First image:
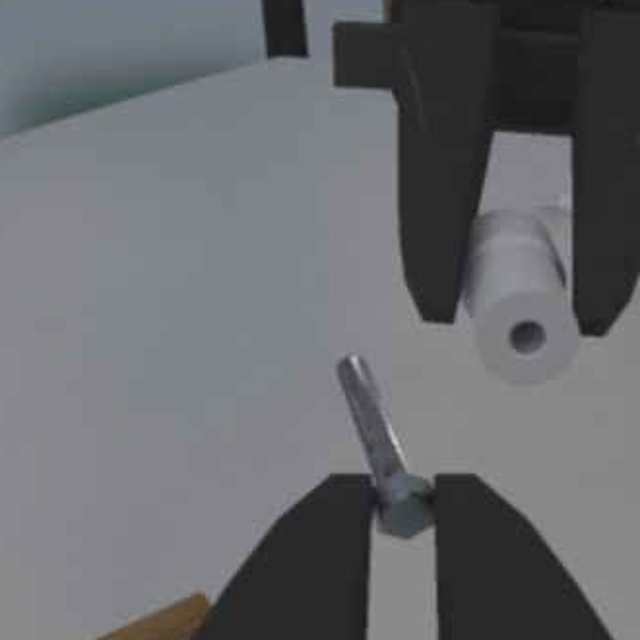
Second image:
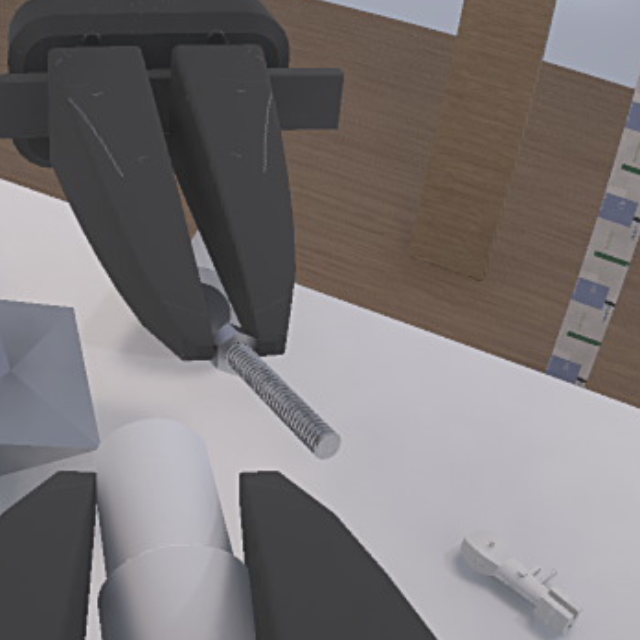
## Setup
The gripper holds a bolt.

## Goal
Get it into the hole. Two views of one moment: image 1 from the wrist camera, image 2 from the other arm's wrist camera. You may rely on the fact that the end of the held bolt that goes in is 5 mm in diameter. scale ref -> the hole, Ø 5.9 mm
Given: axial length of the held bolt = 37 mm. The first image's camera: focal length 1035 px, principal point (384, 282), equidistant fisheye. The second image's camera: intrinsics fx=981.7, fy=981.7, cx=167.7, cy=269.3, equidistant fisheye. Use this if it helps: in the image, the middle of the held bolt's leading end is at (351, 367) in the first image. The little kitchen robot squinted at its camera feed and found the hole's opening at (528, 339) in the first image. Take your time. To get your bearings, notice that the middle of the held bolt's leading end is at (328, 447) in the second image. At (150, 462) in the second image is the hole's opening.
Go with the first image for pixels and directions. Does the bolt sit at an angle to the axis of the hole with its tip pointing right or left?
left
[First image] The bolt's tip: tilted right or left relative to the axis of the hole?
left
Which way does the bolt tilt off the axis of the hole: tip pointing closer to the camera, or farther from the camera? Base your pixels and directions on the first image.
closer
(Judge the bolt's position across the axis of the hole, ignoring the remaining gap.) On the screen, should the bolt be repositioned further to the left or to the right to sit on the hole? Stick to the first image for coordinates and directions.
It should be repositioned further to the right.
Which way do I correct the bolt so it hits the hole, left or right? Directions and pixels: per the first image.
right
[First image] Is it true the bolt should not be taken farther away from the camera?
Yes
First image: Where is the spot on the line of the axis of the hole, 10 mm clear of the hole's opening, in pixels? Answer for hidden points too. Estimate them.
(535, 365)
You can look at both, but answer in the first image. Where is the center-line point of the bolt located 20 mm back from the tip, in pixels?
(379, 442)
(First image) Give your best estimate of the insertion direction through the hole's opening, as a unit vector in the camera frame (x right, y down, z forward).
[0.02, -0.35, 0.94]
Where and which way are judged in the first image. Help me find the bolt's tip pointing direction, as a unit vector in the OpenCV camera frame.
[-0.23, -0.47, 0.85]
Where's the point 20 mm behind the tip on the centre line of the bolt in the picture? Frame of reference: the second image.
(268, 386)
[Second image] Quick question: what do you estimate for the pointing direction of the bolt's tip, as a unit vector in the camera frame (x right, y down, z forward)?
[0.38, 0.38, -0.84]
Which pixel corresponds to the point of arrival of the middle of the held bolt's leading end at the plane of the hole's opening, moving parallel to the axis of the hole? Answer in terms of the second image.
(334, 462)
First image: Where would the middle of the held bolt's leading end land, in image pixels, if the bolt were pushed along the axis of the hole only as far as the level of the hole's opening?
(352, 357)
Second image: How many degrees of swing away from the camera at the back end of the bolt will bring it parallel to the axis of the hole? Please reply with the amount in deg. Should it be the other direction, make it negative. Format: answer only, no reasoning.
-4
